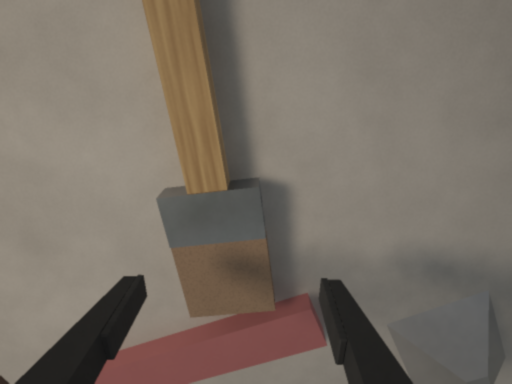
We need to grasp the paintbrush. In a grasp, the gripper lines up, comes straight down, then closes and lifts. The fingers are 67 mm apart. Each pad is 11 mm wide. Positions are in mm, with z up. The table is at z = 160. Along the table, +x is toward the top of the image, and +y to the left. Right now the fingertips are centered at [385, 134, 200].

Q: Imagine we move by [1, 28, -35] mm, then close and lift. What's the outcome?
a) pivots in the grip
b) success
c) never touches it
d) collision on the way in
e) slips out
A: d
